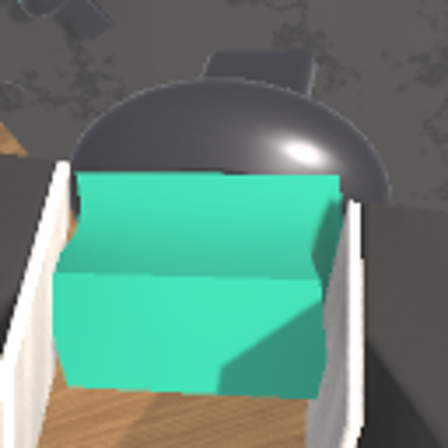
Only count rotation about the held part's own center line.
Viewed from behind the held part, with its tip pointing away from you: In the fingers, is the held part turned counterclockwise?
yes
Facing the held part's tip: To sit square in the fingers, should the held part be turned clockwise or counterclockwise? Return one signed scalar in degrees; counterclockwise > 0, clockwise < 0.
13.5
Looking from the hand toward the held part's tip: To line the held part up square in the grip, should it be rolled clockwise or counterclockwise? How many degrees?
clockwise, 13.5 deg
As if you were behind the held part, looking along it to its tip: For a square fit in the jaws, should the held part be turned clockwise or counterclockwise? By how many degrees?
clockwise, 13.5 deg
